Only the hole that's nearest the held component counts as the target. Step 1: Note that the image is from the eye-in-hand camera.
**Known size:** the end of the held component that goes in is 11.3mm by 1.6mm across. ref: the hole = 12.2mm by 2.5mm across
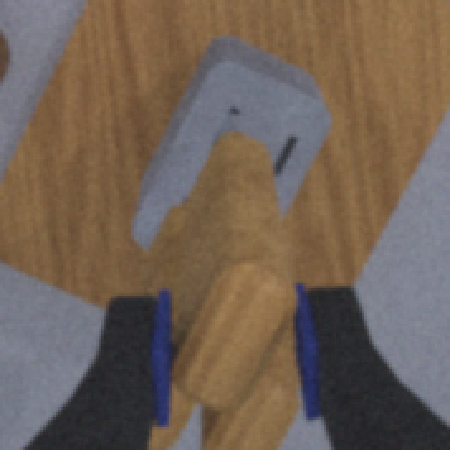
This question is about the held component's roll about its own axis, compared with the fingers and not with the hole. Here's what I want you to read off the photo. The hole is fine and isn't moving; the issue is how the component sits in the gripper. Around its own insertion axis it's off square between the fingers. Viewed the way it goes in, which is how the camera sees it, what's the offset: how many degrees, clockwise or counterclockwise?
29 degrees clockwise
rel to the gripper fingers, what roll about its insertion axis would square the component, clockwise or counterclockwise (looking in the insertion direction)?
counterclockwise
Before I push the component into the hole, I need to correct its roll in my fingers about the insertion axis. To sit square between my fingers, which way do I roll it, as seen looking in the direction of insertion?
Counterclockwise
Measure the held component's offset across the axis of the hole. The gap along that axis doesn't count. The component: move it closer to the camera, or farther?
Farther
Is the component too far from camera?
No
